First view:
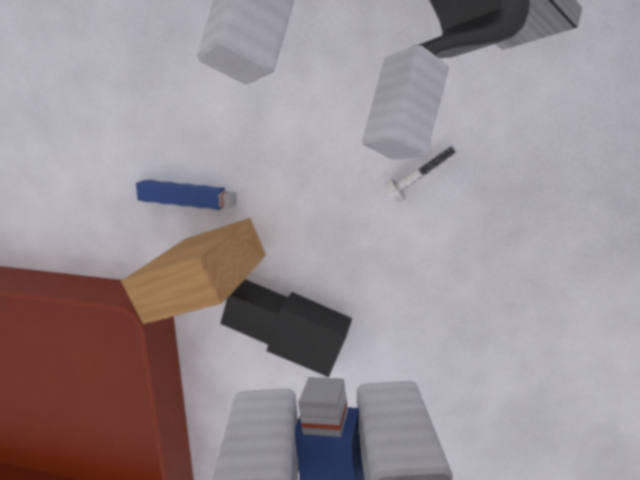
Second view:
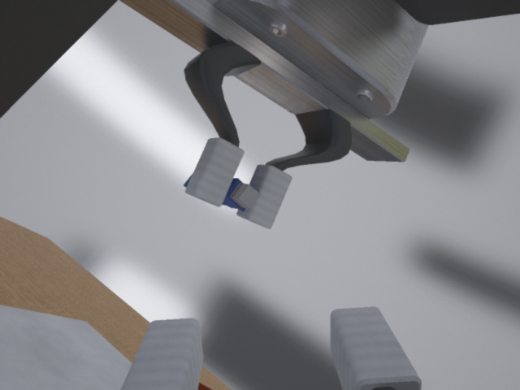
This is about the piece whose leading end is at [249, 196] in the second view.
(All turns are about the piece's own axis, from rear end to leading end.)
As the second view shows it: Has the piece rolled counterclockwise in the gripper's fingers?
No
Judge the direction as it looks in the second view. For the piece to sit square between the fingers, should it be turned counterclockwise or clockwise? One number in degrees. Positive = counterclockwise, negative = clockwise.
15
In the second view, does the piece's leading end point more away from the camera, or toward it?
Toward
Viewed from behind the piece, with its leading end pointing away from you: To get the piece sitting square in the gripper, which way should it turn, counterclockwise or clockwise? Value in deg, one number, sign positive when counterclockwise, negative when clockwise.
-15
